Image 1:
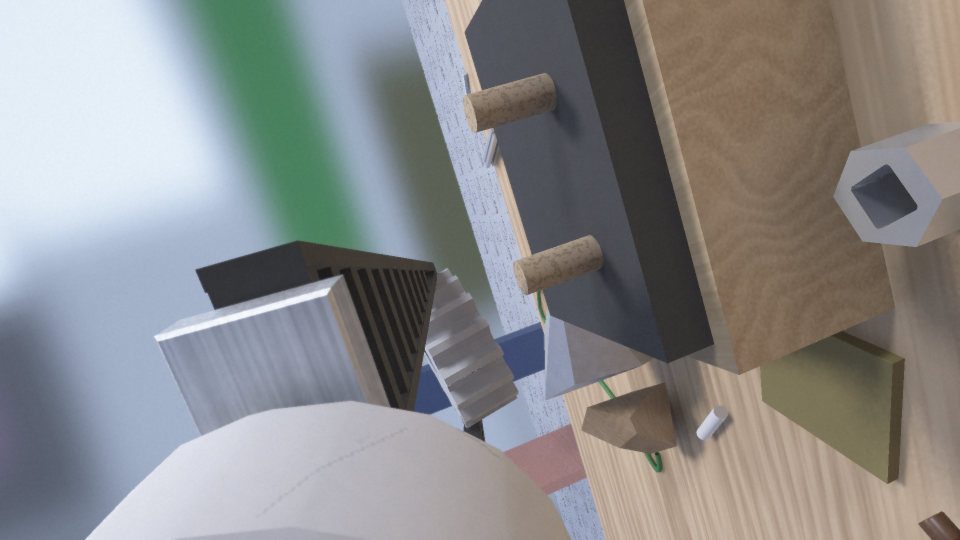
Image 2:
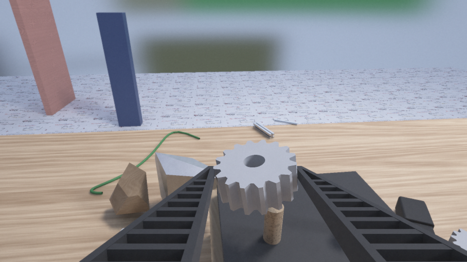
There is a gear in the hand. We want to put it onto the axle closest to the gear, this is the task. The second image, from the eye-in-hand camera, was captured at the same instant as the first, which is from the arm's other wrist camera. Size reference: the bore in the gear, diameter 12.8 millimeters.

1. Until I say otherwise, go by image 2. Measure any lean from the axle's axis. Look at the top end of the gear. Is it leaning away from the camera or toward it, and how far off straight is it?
Toward the camera, 4 degrees

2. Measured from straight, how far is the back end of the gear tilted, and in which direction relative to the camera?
4°, toward the camera

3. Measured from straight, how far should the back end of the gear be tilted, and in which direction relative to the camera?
4°, away from the camera

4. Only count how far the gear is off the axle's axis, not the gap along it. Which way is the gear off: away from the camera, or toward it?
toward

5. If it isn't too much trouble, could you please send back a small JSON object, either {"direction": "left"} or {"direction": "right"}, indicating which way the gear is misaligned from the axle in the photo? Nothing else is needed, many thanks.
{"direction": "left"}

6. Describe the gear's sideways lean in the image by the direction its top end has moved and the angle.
Left, 8°

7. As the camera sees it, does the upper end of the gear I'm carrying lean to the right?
No

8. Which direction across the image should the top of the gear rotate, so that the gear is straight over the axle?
Right
